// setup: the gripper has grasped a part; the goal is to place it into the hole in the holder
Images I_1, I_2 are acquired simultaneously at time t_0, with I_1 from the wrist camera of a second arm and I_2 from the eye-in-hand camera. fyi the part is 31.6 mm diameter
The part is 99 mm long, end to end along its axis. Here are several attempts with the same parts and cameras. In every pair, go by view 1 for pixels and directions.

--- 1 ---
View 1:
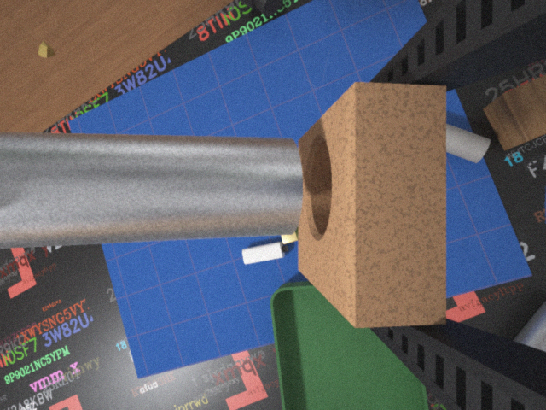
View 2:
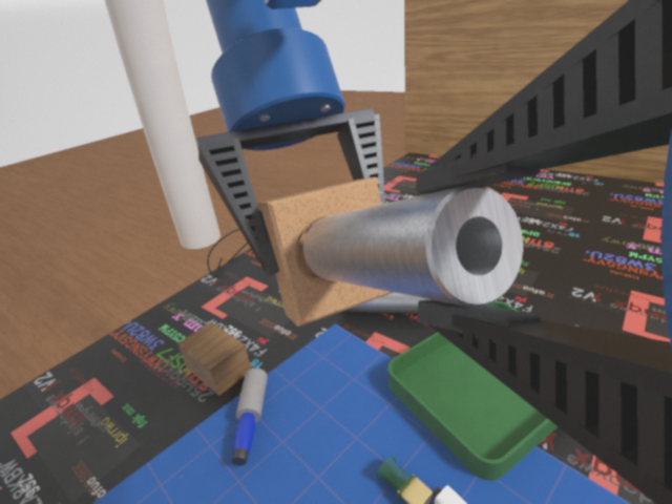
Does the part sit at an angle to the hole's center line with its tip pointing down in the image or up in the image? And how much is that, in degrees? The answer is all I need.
1° up
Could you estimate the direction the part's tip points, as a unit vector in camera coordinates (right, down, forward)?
[0.98, -0.03, 0.21]

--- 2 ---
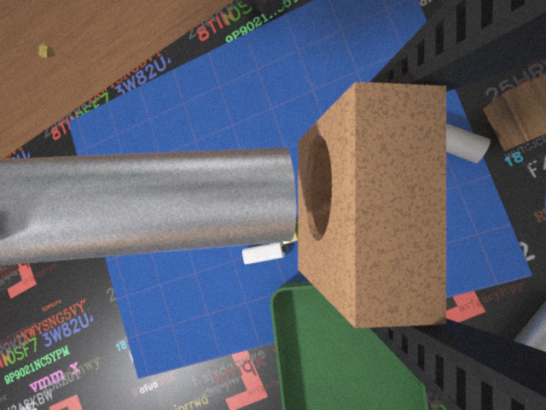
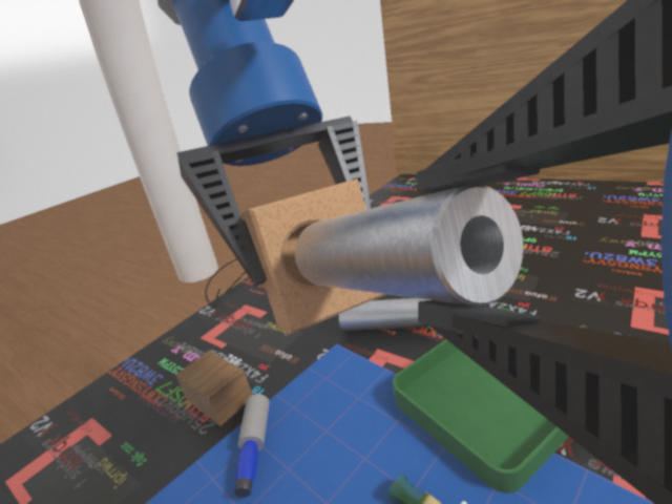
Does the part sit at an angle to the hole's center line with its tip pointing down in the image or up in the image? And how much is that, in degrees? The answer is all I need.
4° up
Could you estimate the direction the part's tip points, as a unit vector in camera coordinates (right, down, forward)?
[0.99, -0.07, 0.13]

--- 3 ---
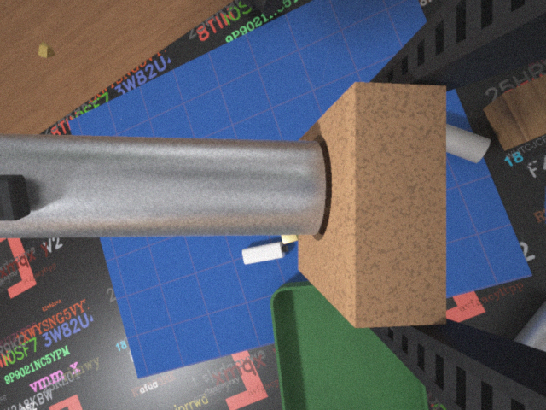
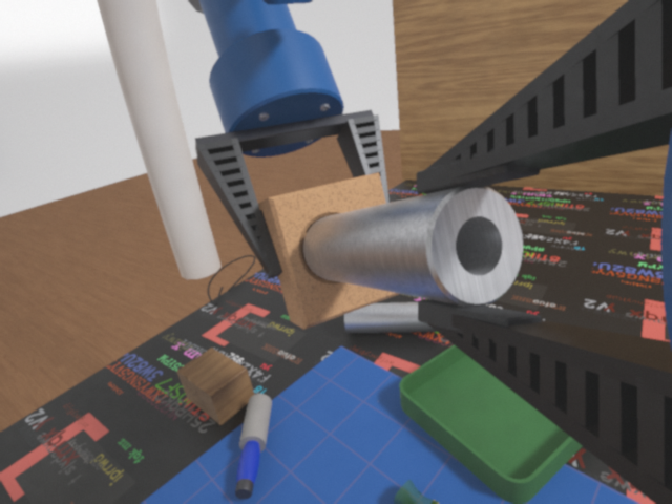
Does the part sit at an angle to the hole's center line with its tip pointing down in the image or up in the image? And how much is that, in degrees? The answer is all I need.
0°
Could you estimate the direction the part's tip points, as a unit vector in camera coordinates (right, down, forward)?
[0.99, 0.00, 0.12]
